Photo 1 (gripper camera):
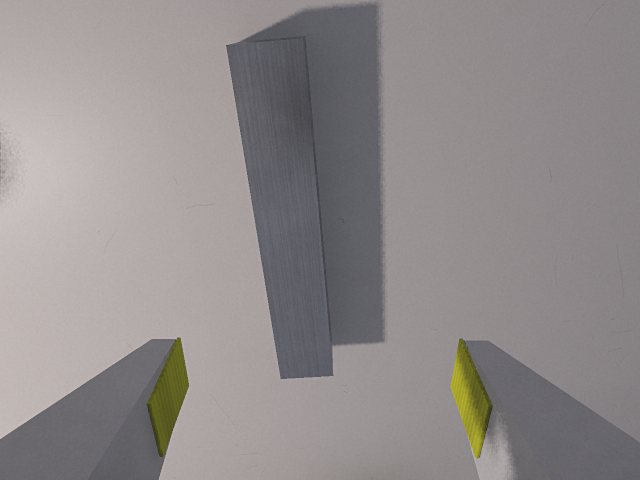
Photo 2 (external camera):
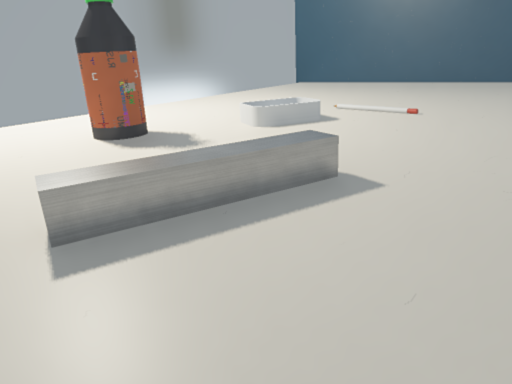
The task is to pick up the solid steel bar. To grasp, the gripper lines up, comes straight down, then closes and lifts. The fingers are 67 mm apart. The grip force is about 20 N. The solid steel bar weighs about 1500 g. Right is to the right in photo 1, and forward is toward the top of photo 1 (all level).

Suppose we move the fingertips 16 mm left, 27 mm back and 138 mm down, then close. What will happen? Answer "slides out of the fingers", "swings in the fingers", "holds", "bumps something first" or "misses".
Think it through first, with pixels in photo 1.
Open fingertips: [233, 226] and [352, 226]
Their height above the table: 10 mm
Way in: clear.
The fingers overlap it by 20 mm from their tips.
Width at the pads: 33 mm
Once gripped, the pads press on it about 5° from head-on.
Weight: about 1500 g
Center of mass: [291, 229], 1 mm horizontally from the middle of where it's gripped
The pads can hold that.
Answer: holds

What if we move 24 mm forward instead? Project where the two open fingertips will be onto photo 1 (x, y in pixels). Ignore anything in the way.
[170, 279] and [469, 280]

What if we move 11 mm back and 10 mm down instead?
[200, 365] and [439, 367]

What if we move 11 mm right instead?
[230, 361] and [499, 363]
